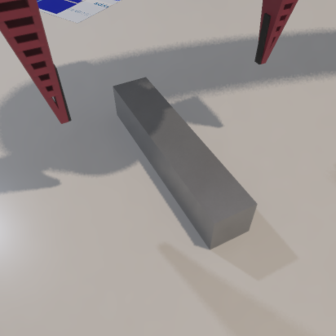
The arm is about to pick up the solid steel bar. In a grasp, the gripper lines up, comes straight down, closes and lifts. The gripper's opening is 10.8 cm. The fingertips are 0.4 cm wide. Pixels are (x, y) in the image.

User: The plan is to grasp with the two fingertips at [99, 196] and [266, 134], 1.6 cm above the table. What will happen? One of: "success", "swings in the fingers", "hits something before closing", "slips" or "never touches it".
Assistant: success
